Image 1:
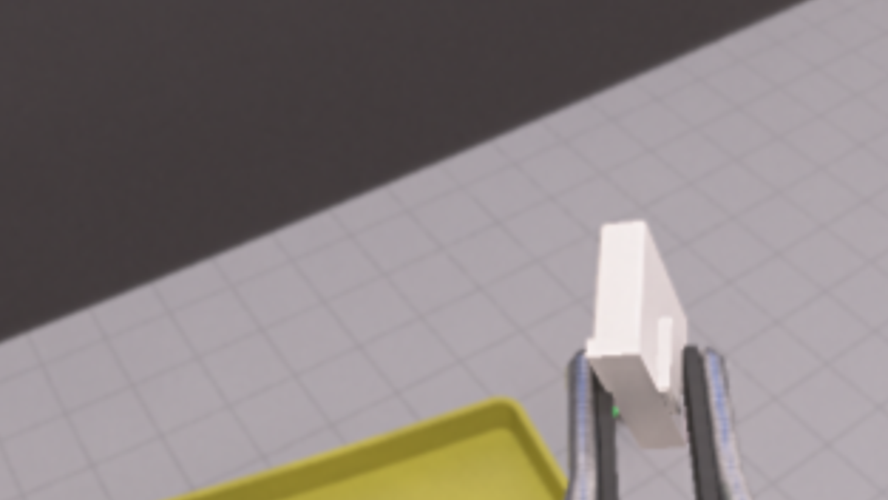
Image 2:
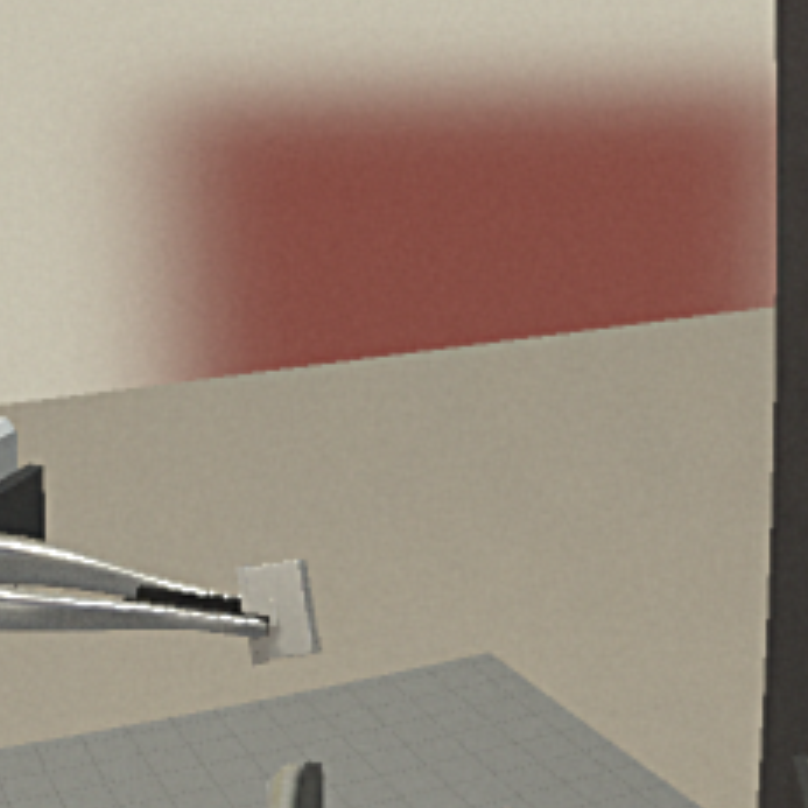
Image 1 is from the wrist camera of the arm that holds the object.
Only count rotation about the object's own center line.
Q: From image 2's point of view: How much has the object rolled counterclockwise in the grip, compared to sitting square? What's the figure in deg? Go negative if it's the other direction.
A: -17
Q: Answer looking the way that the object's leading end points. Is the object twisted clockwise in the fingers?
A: no
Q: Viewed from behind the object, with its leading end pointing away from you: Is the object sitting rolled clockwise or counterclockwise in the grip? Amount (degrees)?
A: counterclockwise, 17°
